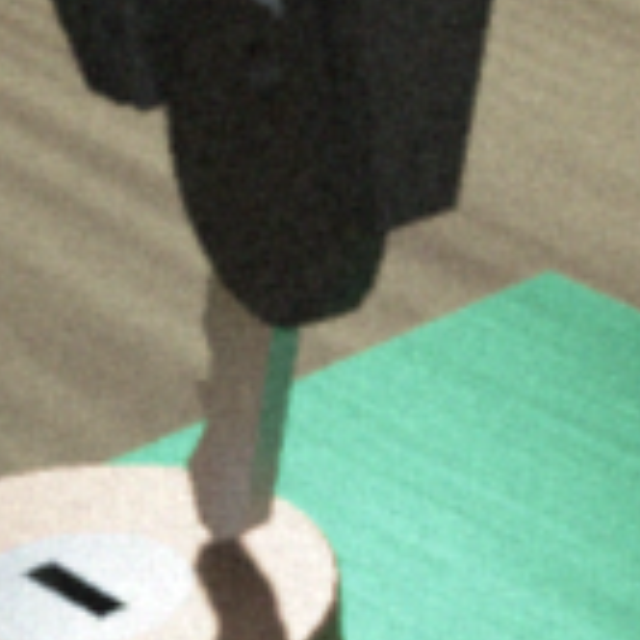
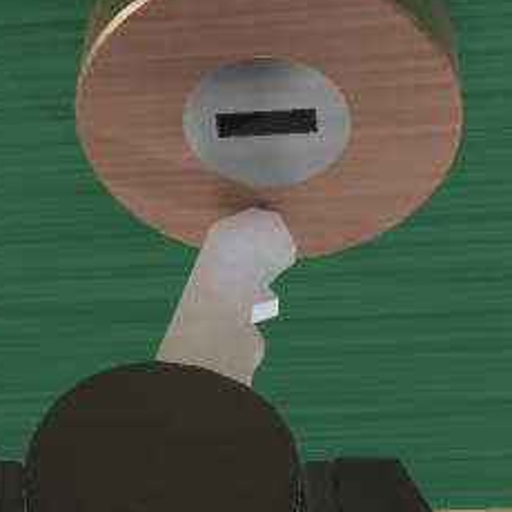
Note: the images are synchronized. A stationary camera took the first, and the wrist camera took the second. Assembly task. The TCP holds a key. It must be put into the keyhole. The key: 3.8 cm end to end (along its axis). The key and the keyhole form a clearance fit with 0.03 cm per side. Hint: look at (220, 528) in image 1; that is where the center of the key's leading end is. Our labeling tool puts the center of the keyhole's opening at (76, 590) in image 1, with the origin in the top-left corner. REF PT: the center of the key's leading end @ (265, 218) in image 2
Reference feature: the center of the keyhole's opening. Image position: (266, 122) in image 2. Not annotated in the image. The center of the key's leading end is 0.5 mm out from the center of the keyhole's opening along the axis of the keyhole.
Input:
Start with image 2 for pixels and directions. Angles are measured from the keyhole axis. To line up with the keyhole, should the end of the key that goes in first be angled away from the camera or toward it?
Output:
away
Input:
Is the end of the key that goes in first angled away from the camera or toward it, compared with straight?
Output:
toward
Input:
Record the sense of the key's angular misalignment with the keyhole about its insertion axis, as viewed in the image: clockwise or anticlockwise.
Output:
clockwise
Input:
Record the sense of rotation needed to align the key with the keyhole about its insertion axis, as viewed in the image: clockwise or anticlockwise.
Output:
anticlockwise
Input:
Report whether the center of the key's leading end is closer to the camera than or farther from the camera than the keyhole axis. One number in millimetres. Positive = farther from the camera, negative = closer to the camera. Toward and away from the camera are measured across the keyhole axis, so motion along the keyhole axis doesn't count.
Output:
+10.1
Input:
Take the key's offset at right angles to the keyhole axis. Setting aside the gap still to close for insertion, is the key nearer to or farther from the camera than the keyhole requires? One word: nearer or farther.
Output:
farther
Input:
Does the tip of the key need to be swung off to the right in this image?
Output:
No.
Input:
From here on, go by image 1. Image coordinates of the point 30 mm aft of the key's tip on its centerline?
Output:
(278, 124)
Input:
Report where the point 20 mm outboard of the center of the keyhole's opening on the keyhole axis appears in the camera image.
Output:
(48, 288)
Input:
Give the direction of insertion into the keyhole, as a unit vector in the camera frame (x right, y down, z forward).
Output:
[0.02, 0.92, 0.39]
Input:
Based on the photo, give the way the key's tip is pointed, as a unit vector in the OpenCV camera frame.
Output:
[-0.18, 0.83, 0.53]
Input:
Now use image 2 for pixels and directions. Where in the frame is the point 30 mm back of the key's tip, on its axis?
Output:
(153, 502)
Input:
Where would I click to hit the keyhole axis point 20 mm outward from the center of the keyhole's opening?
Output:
(260, 299)
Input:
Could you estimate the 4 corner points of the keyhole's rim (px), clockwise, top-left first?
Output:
(214, 113), (315, 107), (318, 132), (218, 137)
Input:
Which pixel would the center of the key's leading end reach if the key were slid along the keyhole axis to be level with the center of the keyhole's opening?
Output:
(265, 214)
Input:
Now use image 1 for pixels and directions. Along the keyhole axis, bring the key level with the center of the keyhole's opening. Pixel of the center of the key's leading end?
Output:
(221, 535)
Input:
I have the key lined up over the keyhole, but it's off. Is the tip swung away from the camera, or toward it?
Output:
Away from the camera.
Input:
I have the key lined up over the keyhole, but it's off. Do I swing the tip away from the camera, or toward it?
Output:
Toward the camera.
